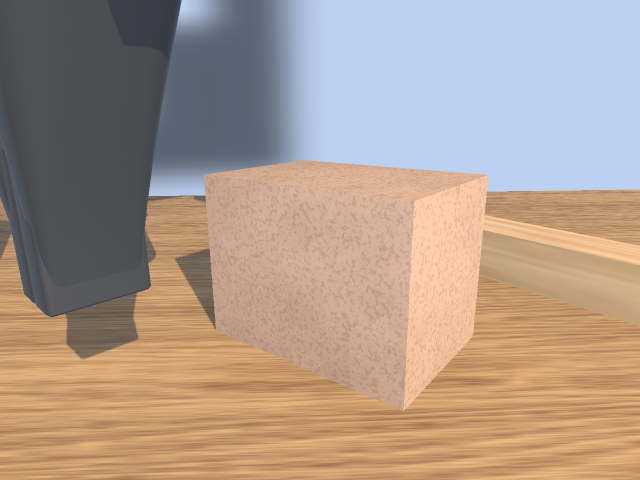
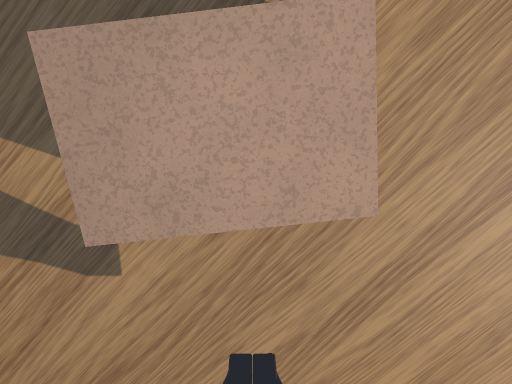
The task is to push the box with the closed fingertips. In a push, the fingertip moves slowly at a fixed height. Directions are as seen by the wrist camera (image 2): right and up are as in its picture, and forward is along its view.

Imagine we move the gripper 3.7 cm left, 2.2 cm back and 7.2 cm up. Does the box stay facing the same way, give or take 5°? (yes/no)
no

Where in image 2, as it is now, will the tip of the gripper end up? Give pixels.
(125, 170)

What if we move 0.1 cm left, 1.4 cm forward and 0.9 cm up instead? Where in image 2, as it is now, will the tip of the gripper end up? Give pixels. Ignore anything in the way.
(249, 334)
